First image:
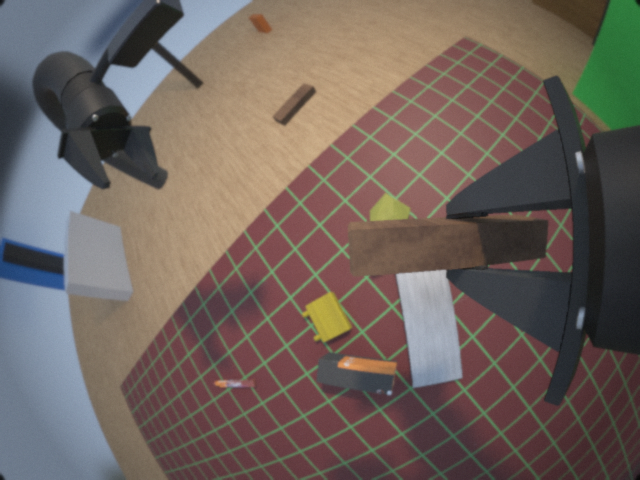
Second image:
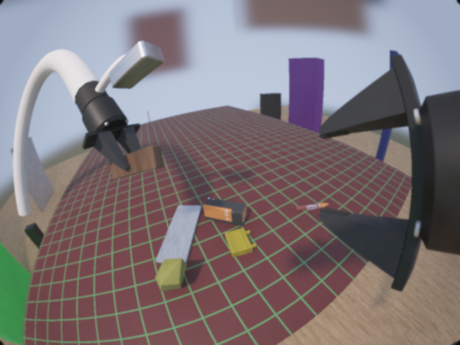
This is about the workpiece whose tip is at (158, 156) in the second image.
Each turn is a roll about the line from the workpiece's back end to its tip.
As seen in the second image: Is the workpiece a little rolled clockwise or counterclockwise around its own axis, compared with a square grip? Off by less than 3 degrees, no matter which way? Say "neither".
Clockwise
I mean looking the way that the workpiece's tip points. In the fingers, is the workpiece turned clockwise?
No
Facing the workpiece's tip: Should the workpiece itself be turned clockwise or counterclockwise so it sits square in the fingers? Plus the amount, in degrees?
11 degrees counterclockwise
